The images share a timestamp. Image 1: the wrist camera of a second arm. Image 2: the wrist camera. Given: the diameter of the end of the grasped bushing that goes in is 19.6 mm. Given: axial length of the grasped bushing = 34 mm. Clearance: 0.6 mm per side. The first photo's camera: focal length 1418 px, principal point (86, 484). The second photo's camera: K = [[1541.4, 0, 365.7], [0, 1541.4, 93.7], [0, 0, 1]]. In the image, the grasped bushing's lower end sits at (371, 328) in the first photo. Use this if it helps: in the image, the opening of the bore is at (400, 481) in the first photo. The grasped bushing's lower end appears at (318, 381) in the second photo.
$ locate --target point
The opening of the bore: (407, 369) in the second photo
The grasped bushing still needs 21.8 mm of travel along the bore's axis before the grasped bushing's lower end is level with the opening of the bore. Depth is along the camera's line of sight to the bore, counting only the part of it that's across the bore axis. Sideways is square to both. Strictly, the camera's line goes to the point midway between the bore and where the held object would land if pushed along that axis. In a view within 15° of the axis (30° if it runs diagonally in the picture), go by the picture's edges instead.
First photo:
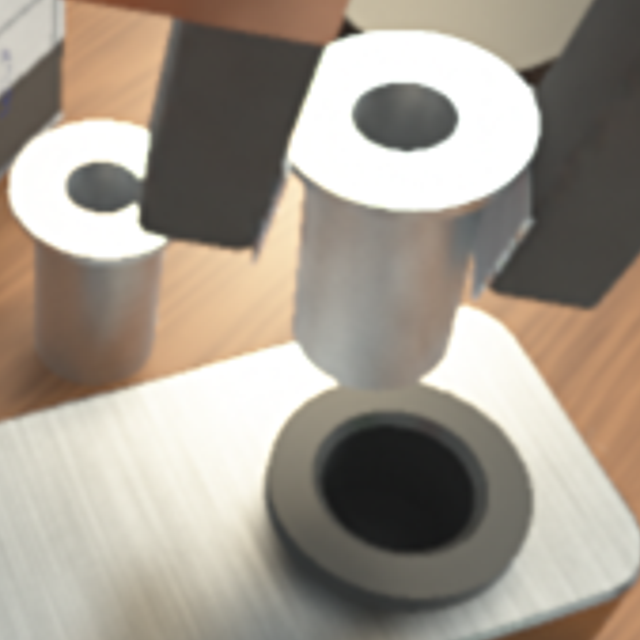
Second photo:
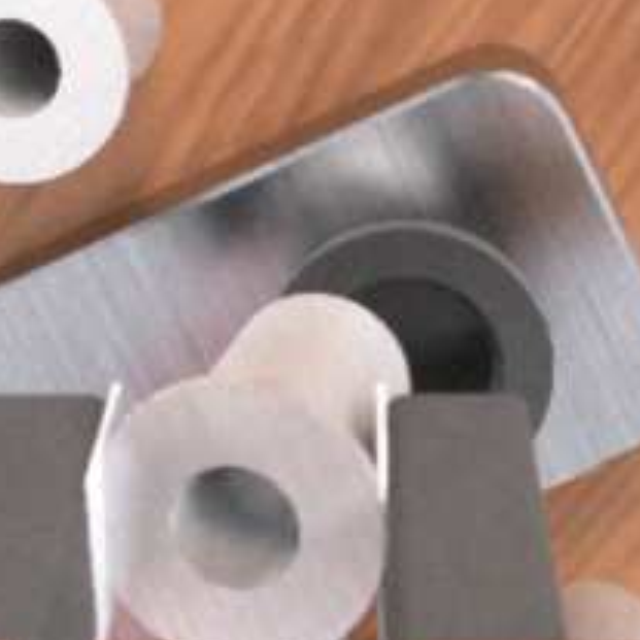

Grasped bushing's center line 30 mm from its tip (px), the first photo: (400, 142)
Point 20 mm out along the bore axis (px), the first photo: (436, 389)
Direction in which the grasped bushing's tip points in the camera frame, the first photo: [0.06, 0.56, 0.82]
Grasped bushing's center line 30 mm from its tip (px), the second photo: (245, 509)
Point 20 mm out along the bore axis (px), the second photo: (395, 438)
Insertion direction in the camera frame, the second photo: [0.09, -0.20, 0.98]
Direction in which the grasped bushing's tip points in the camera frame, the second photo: [0.19, -0.20, 0.96]
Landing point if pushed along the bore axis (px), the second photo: (340, 311)
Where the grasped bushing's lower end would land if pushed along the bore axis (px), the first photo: (339, 432)

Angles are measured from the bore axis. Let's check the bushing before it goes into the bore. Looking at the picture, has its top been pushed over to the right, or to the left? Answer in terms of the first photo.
Left

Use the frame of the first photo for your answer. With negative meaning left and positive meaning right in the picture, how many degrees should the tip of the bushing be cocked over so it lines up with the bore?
-5°

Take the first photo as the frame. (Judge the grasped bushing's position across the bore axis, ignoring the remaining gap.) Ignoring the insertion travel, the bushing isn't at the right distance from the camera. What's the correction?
Bring it closer to the camera.

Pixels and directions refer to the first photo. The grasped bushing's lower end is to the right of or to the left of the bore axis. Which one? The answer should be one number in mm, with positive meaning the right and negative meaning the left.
-9.7

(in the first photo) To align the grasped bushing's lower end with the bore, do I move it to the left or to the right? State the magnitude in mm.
Right, 9.7 mm

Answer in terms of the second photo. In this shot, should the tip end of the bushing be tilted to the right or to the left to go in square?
It should be tilted to the left.

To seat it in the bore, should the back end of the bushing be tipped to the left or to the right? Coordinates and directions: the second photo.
right
